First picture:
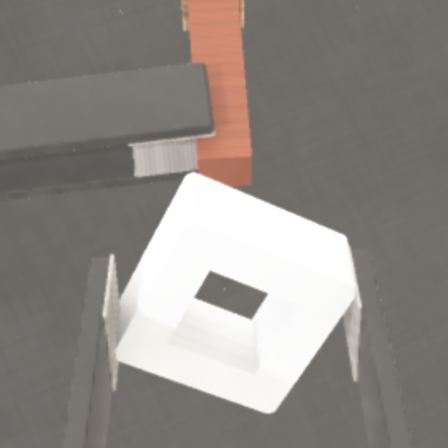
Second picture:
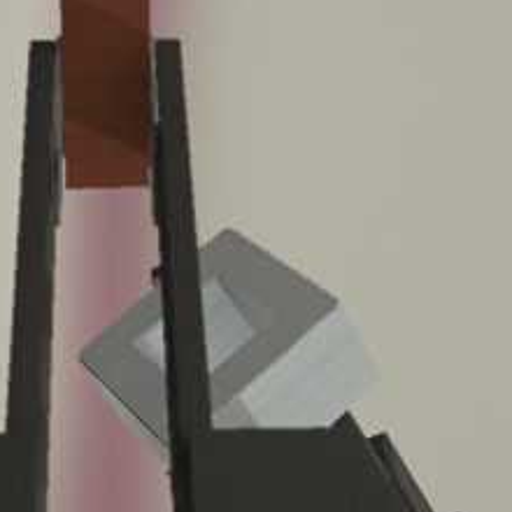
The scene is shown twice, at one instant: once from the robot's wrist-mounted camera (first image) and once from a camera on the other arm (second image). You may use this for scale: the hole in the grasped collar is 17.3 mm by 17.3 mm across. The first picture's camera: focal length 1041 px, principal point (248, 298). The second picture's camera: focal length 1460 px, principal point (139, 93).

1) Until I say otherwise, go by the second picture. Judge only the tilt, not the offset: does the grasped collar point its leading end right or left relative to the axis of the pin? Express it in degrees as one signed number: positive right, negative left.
-28
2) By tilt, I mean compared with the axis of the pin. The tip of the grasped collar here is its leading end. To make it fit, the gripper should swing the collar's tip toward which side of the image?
Right
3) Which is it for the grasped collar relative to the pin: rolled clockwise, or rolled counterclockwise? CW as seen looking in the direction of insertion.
clockwise
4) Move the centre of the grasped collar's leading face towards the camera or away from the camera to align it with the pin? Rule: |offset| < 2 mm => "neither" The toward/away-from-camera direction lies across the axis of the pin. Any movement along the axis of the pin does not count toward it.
neither
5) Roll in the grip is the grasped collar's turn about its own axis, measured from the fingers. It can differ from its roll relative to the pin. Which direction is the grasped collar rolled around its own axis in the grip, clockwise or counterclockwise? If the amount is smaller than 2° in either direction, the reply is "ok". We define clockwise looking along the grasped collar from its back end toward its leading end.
clockwise
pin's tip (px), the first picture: (224, 172)
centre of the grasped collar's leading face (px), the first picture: (231, 271)
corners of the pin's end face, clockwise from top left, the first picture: (197, 159), (251, 156), (251, 185), (199, 187)
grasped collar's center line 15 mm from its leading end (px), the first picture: (233, 321)
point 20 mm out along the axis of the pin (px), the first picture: (230, 256)
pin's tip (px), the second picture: (105, 163)
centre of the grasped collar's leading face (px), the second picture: (202, 329)
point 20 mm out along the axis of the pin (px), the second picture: (107, 276)
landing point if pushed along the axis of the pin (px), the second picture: (208, 162)
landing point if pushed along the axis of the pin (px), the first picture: (221, 134)
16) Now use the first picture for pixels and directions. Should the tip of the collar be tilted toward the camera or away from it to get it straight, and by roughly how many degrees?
Toward the camera, 28°
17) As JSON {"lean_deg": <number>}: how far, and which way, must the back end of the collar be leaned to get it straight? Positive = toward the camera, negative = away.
{"lean_deg": -28}
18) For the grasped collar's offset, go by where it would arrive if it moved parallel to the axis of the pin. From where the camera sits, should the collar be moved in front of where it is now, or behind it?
behind
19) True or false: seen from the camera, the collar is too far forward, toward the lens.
True
